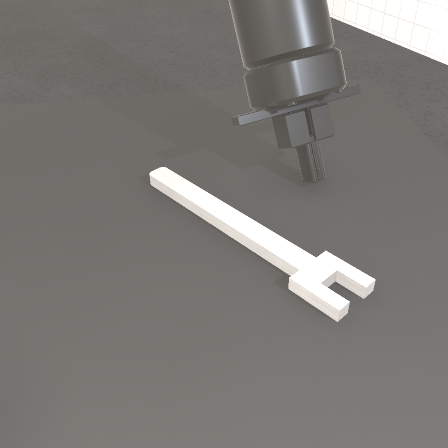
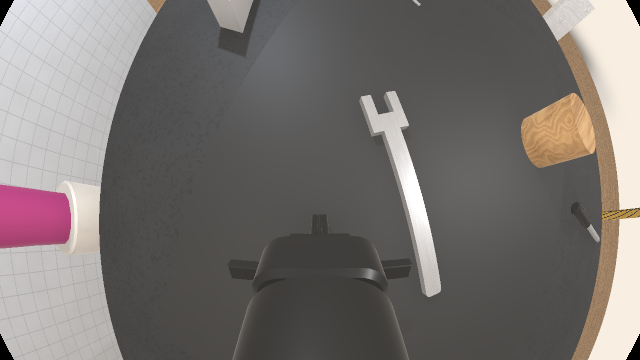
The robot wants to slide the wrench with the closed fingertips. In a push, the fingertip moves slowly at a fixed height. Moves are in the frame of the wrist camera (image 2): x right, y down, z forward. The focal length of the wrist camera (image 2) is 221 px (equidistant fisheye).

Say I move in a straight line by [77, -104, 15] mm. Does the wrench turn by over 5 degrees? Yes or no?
Yes
